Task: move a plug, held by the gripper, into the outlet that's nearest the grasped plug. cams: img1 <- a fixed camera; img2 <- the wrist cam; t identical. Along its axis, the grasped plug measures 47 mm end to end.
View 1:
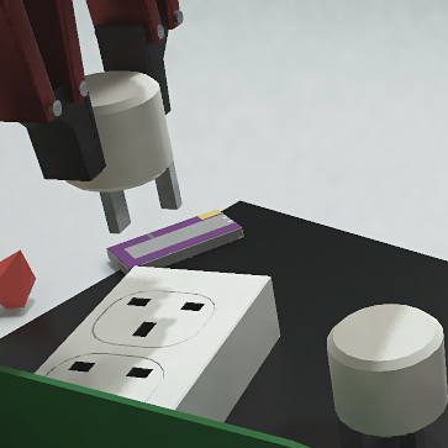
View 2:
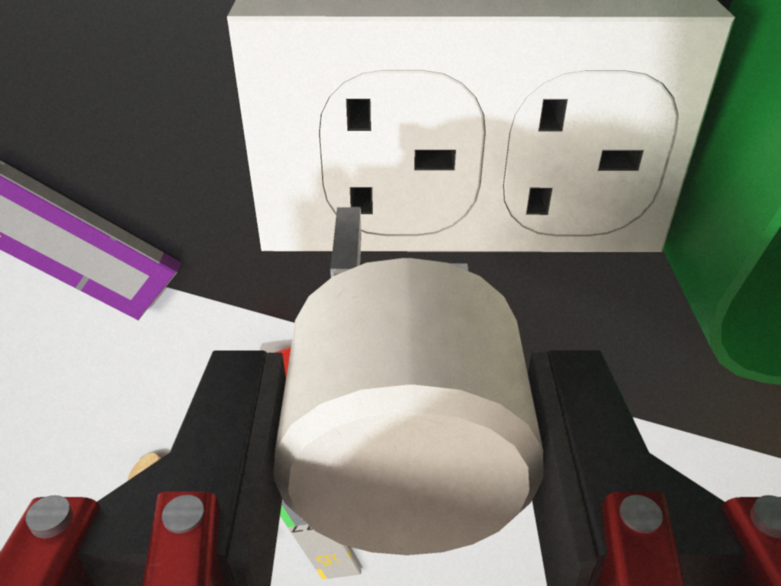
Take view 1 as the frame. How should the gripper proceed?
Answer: It's lined up and straight, so push it straight in.
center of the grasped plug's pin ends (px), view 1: (131, 218)
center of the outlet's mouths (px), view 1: (153, 318)
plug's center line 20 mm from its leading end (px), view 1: (118, 165)
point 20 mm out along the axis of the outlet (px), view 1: (142, 270)
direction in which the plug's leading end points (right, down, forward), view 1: [0.08, 0.85, 0.52]
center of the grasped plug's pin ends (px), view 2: (403, 270)
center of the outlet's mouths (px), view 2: (401, 160)
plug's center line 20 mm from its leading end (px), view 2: (405, 347)
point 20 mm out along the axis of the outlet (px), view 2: (402, 208)
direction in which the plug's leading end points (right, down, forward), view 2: [0.00, -0.64, 0.76]
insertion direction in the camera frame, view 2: [0.00, -0.64, 0.76]
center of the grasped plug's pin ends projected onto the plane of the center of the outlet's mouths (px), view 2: (401, 160)
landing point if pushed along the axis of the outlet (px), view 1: (153, 318)
